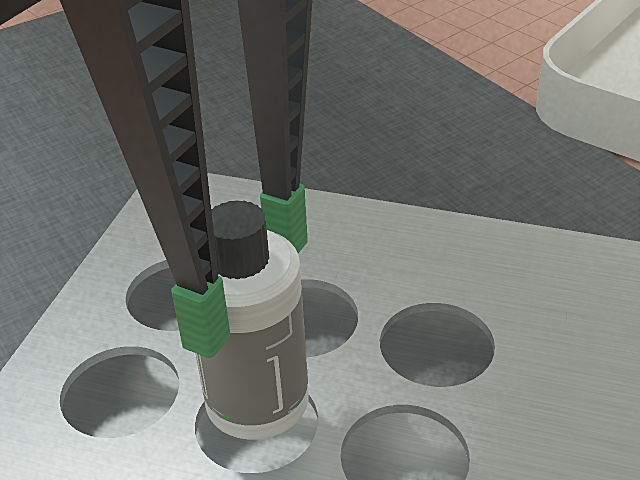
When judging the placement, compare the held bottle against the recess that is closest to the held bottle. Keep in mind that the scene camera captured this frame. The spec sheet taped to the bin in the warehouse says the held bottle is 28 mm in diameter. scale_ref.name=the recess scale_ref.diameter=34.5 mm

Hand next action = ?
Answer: It's lined up and straight, so push it straight in.
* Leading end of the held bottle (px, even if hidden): [257, 402]
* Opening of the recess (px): [256, 421]
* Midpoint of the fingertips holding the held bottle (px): [248, 291]
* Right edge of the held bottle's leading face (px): [301, 395]
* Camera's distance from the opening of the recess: 26.1 cm
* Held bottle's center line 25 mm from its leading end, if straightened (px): [249, 338]
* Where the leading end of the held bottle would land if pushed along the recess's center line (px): [260, 424]
